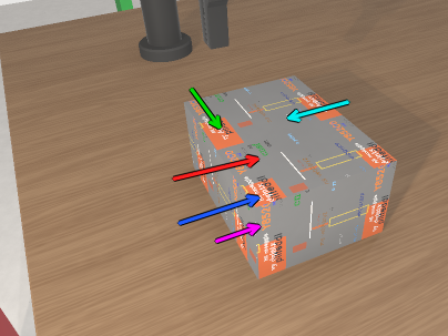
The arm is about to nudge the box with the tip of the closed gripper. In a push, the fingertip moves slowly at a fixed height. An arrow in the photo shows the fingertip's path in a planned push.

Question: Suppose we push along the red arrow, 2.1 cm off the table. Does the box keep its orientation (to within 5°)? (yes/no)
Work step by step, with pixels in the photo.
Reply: The push goes from [174, 178] to [256, 159].
In the photo, it goes mostly right.
The center of mass is at [278, 164]. Projected to the push's height, it's at [278, 180].
The push's line passes above the center of mass.
Pushing right, above the center of mass, turns it clockwise.
Answer: no
